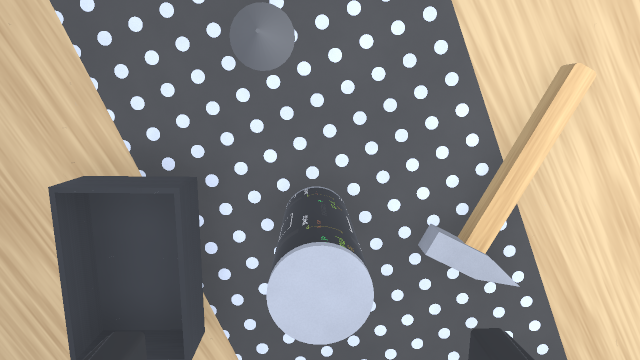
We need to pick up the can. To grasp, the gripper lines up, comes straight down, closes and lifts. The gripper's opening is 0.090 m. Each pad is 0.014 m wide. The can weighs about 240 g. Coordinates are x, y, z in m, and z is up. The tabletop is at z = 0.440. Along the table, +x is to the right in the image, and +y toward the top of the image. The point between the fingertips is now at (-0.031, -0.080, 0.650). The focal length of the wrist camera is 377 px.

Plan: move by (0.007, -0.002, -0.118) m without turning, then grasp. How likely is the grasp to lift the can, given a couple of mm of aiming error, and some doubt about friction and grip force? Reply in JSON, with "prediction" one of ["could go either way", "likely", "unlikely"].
{"prediction": "could go either way"}
